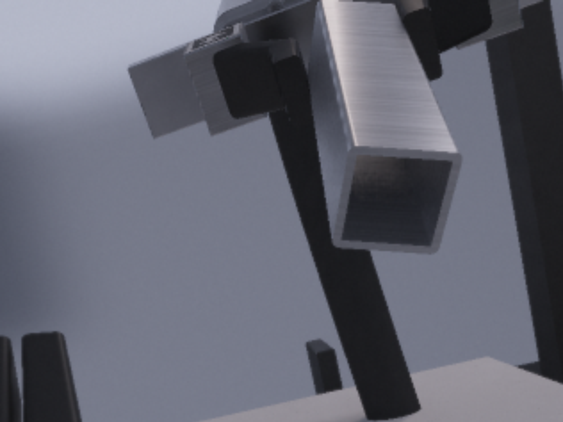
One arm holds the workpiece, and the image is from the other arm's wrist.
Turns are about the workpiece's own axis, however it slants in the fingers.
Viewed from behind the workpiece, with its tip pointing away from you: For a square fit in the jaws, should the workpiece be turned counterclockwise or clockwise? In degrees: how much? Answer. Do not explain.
clockwise, 24°
